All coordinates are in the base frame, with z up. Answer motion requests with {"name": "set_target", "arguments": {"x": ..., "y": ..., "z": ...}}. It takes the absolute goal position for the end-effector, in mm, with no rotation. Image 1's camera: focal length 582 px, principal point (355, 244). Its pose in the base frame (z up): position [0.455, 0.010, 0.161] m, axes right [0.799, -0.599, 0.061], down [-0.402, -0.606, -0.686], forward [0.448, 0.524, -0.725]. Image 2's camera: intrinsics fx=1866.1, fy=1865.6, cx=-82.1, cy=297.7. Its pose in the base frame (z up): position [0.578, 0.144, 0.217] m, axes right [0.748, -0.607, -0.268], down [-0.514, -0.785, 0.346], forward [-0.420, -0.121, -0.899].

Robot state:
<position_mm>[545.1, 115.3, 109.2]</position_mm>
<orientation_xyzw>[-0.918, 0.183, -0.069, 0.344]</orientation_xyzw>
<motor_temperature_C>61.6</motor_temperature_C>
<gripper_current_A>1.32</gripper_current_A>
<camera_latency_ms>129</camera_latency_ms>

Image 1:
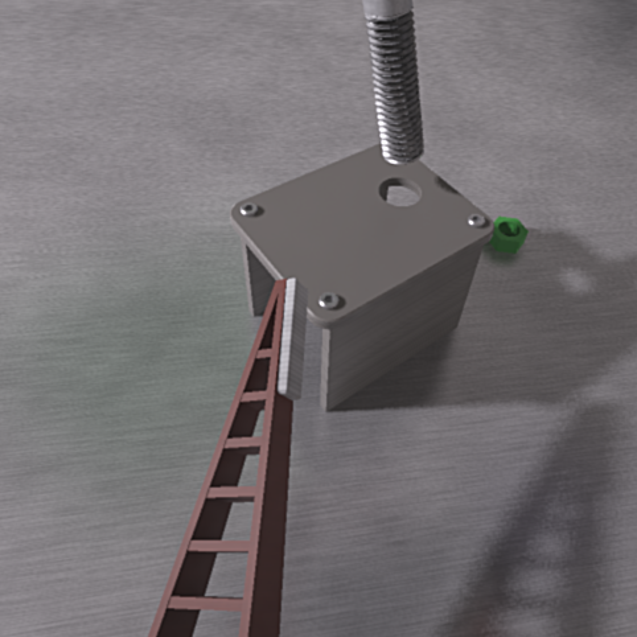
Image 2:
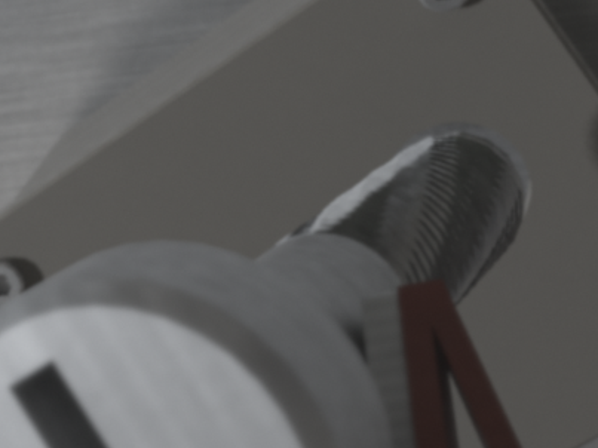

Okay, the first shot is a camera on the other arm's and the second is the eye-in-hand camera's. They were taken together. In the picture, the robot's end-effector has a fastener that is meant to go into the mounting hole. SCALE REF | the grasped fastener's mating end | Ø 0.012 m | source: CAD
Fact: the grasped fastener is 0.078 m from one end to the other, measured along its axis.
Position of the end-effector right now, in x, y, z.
[545.1, 115.3, 109.2]
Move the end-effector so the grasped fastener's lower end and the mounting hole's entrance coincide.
{"name": "set_target", "arguments": {"x": 543.6, "y": 113.0, "z": 97.5}}
